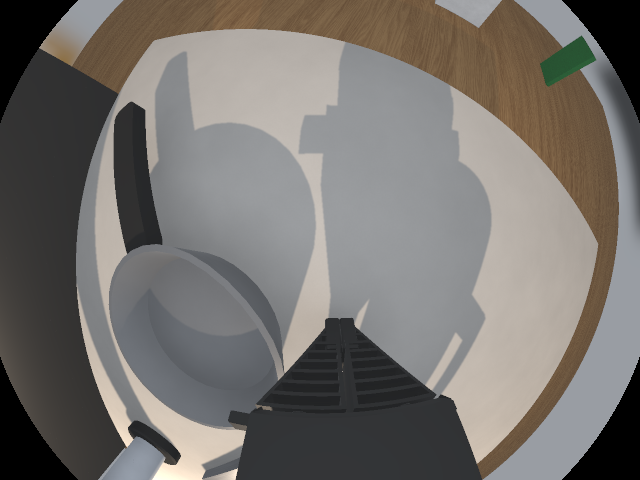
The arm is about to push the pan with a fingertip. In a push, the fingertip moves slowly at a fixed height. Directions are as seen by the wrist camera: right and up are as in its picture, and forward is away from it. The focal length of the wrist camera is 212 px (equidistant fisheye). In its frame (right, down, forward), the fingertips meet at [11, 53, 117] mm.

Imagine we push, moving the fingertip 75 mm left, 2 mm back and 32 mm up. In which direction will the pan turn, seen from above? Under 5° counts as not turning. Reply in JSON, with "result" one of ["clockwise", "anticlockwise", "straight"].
{"result": "anticlockwise"}

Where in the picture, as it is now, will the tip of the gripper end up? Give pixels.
[213, 273]

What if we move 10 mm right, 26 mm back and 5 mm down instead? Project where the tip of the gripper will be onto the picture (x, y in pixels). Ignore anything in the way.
[362, 357]

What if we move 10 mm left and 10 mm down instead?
[321, 344]

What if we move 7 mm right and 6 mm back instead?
[351, 332]

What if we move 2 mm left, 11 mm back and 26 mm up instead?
[338, 292]
